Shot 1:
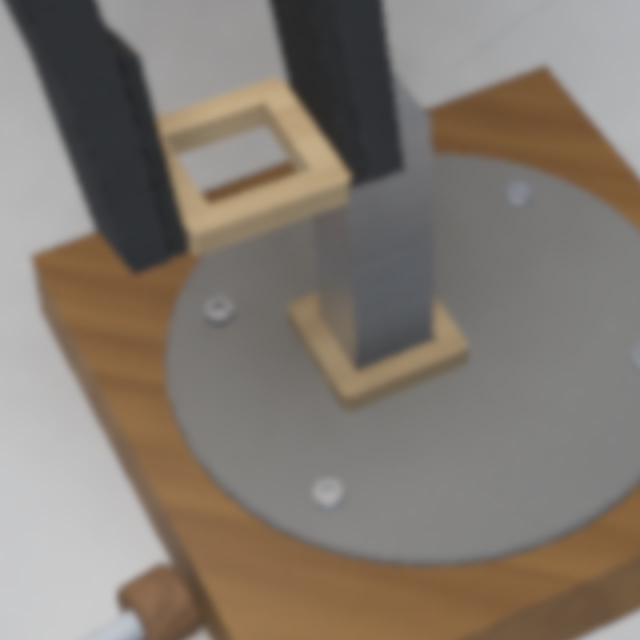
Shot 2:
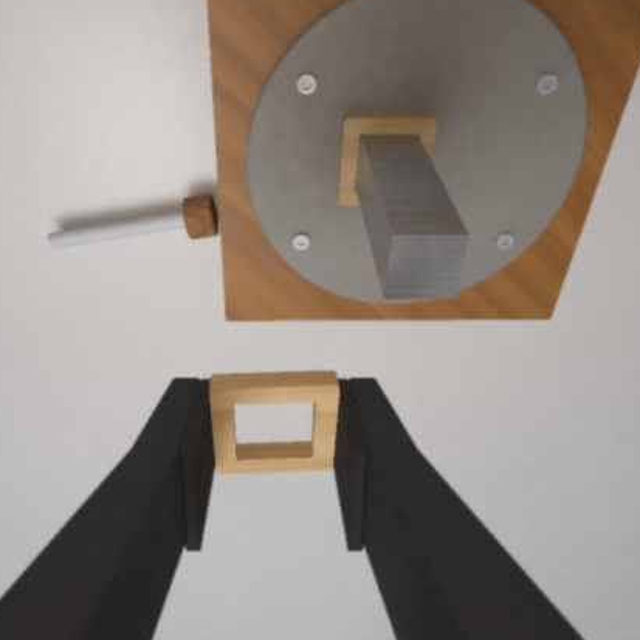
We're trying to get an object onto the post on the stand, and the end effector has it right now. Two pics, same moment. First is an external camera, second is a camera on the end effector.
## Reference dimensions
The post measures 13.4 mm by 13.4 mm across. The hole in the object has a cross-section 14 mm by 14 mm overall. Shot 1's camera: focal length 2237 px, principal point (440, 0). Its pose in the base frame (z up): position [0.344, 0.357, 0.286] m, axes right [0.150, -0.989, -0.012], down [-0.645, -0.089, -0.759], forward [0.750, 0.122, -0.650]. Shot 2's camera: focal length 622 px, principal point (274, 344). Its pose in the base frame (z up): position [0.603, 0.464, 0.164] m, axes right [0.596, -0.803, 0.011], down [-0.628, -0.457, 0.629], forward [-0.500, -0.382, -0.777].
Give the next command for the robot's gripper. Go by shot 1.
Shift the object 17.7 mm right and 29.3 mm farther from the camera. Then slide it straight on.
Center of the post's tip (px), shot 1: (366, 105)
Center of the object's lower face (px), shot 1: (238, 176)
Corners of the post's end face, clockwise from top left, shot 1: (303, 92), (387, 62), (430, 118), (344, 150)
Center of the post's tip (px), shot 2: (425, 268)
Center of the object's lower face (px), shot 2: (273, 415)
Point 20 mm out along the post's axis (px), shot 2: (450, 336)
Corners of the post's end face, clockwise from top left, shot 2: (392, 235), (469, 234), (455, 298), (383, 298)
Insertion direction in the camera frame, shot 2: [-0.01, -0.63, 0.78]
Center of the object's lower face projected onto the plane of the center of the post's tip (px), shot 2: (272, 355)
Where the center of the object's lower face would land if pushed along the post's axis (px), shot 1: (247, 267)
